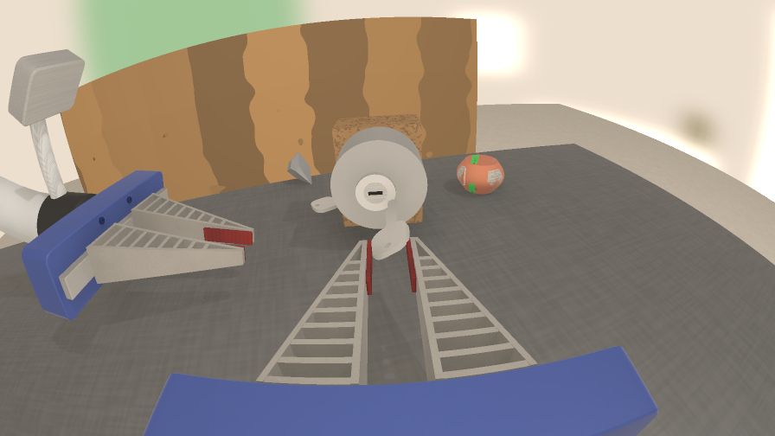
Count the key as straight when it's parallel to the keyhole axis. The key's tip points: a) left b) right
b
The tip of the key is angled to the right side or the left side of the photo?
It is angled to the right side.
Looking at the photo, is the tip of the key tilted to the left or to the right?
To the right.
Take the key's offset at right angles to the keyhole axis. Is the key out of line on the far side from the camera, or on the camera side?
On the far side from the camera, 6.0 mm.
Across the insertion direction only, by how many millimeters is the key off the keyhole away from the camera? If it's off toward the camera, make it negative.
+6.0 mm
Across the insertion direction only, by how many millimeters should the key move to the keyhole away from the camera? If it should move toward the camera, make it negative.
-6.0 mm
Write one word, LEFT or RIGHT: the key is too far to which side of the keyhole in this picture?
RIGHT
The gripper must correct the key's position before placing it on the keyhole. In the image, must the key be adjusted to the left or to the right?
To the left
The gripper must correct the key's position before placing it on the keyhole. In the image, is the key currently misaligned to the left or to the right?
To the right
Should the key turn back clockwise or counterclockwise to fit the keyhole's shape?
clockwise
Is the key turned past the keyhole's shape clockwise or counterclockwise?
counterclockwise
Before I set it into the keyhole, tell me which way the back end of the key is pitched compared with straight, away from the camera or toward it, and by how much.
Away from the camera by 3°
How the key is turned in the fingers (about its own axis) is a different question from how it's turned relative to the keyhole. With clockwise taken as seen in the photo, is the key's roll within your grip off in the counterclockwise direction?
Yes
